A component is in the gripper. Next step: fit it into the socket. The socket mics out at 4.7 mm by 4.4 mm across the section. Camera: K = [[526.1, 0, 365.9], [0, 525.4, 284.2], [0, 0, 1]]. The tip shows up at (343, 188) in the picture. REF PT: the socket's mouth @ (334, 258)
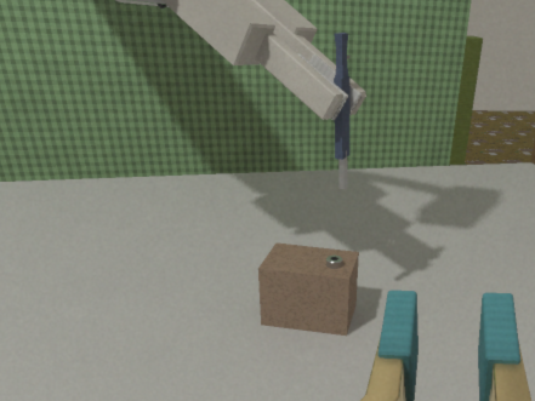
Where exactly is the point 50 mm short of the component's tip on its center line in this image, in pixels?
(341, 76)
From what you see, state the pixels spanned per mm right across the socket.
2.0
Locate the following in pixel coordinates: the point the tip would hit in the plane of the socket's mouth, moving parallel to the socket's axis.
(340, 254)
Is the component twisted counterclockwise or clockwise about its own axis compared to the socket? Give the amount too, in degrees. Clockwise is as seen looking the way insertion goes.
Hard to tell from this view: probably between 67° clockwise and 1° counterclockwise. I'd look again from closer, or from another side.
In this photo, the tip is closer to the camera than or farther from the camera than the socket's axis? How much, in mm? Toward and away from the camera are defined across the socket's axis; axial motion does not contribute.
farther, 5.2 mm
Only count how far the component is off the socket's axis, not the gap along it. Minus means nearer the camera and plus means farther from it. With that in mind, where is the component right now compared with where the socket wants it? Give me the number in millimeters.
+5.2 mm
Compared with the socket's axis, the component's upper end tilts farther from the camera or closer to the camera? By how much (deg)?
farther, 1°
